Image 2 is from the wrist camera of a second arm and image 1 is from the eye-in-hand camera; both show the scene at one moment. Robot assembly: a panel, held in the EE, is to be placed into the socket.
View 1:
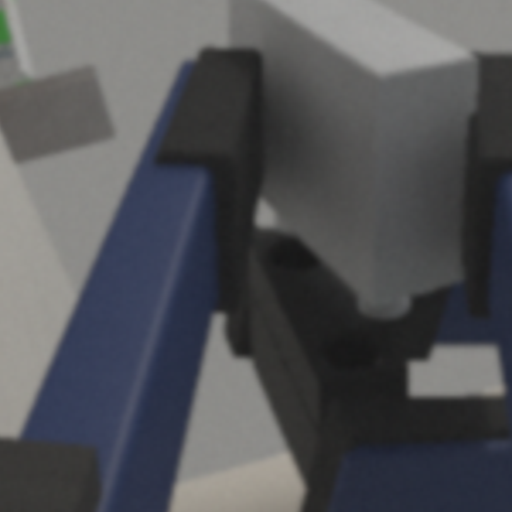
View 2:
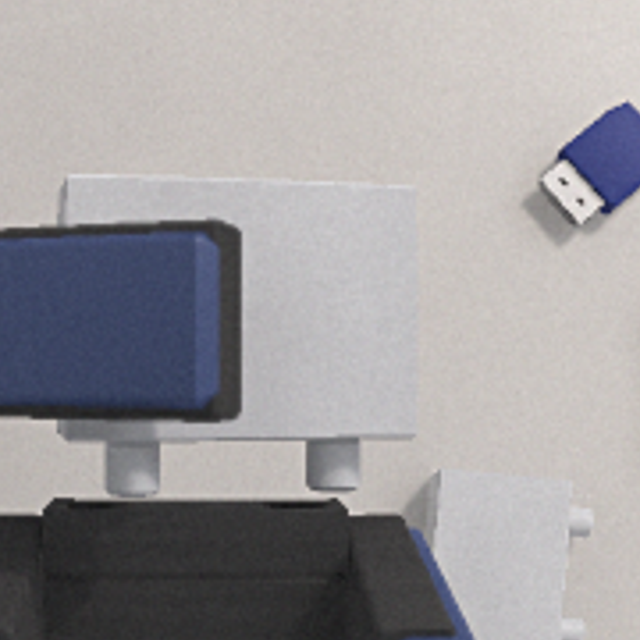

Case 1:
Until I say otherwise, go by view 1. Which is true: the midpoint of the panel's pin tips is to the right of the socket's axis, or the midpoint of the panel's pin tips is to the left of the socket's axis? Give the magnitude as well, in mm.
right, 2.1 mm
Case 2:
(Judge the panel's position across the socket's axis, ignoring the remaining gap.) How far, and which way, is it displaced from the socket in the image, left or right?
2.1 mm right
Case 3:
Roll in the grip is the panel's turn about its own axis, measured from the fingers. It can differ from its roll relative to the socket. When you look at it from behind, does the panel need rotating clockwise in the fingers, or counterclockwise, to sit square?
clockwise
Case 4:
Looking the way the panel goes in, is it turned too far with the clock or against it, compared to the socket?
Against it
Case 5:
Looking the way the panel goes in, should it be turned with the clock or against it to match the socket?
With it
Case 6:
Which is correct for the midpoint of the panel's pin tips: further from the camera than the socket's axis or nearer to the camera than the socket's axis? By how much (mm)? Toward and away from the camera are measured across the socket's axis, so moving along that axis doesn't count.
further, 5.6 mm
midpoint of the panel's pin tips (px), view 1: [337, 265]
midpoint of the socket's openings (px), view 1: [322, 298]
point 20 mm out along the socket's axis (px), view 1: [322, 164]
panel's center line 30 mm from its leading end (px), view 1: [340, 61]
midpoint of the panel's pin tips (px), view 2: [234, 492]
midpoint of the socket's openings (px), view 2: [195, 504]
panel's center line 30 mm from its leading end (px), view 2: [234, 239]
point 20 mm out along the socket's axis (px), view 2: [195, 340]
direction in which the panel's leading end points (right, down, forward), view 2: [0.00, 1.00, 0.03]
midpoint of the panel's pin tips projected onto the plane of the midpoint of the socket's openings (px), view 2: [234, 508]
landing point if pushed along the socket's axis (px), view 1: [337, 277]
